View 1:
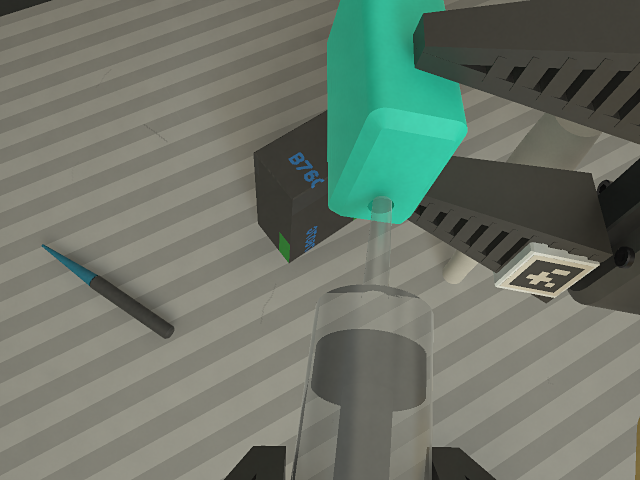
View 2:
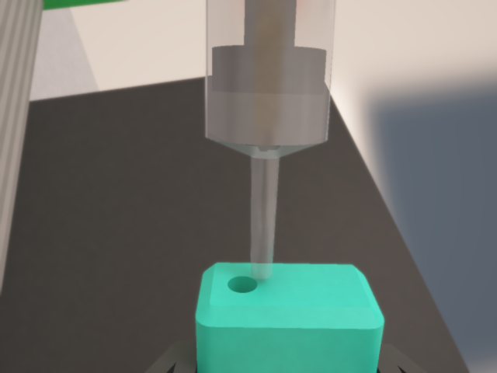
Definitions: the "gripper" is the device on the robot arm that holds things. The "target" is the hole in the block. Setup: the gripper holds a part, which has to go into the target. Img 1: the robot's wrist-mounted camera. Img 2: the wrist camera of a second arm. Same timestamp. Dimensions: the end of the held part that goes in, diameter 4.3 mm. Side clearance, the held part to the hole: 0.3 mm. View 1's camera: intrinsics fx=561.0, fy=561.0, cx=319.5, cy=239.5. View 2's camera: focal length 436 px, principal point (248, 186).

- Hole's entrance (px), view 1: (380, 205)
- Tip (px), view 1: (382, 202)
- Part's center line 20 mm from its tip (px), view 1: (374, 300)
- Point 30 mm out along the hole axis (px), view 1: (391, 362)
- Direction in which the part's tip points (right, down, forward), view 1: [0.12, -0.82, 0.56]
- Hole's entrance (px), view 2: (242, 284)
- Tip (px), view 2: (261, 274)
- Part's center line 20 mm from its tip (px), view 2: (265, 153)
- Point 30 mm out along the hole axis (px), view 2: (245, 98)
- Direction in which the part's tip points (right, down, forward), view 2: [-0.03, 0.97, 0.23]
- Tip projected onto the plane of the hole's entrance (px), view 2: (260, 281)
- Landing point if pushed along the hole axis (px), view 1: (382, 195)
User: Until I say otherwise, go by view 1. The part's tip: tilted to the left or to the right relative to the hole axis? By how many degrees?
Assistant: Right, 7 degrees
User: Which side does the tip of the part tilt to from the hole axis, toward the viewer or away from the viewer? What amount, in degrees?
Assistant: Away, 3 degrees
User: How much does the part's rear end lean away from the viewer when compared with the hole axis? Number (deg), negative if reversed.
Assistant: -3
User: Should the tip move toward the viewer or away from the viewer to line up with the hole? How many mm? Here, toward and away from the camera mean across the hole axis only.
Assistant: Away, 3.1 mm
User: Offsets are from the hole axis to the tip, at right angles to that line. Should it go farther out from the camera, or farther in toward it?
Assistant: Farther out from the camera, 3.1 mm.
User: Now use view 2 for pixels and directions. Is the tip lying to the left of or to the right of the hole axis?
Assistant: Right
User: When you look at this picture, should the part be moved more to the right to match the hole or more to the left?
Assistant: left
